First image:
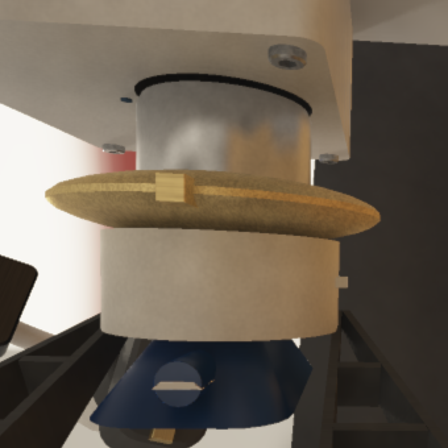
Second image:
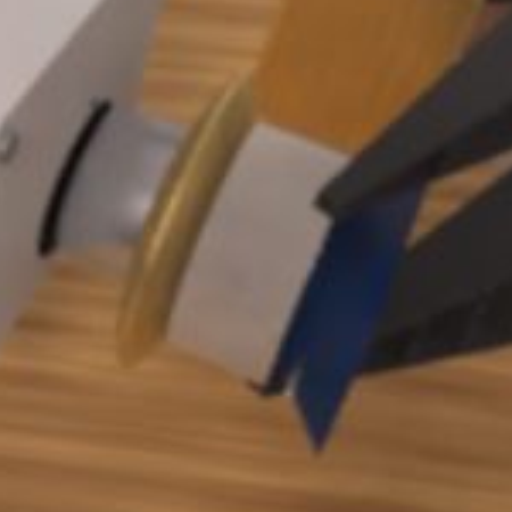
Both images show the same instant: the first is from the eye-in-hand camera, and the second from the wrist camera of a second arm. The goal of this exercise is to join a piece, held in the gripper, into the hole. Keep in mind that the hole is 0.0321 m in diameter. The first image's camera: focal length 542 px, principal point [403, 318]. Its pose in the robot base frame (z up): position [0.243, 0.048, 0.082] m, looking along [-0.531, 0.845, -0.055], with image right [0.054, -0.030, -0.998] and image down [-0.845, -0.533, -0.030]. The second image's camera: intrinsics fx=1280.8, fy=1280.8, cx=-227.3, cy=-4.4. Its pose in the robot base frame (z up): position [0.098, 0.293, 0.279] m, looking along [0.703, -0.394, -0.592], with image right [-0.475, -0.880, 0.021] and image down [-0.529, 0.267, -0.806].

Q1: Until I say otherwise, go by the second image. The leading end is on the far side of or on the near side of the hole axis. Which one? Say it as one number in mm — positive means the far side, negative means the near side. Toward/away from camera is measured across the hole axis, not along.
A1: 2.9
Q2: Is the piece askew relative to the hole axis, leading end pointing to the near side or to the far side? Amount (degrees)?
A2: 0°
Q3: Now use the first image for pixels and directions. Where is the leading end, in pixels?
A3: [228, 109]
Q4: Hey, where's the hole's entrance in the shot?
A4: [227, 104]
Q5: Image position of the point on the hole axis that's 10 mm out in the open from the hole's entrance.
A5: [227, 157]
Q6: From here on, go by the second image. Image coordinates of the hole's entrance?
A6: [76, 179]
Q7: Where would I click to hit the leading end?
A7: [90, 177]
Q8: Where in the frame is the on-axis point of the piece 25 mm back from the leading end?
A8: [221, 234]
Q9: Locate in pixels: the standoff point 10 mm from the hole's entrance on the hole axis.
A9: [127, 201]
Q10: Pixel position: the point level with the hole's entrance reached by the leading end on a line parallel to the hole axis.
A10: [81, 173]
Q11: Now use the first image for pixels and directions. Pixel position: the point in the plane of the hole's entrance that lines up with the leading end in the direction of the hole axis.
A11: [228, 99]
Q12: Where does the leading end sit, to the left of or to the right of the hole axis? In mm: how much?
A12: 0.2 mm right
